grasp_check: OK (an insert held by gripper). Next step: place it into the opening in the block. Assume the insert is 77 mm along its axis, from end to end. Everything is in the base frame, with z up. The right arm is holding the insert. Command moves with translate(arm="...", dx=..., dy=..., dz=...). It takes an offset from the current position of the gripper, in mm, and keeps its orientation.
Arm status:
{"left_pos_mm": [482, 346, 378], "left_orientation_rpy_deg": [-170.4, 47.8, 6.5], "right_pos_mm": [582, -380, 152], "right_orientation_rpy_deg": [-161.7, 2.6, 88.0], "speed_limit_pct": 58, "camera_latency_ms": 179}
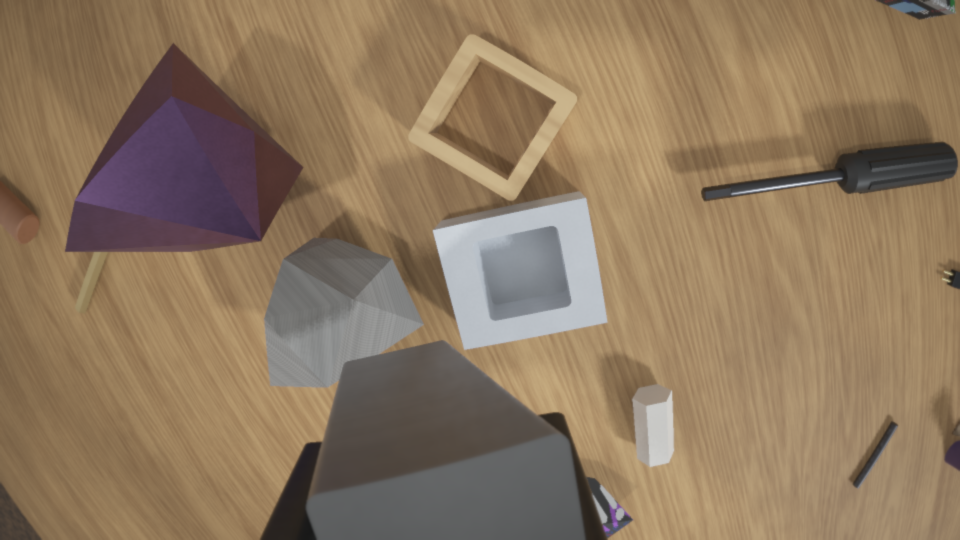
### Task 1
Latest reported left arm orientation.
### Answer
[-170.4, 47.8, 6.5]
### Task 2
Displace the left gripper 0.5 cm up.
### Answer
translate(arm="left", dx=0, dy=0, dz=5)
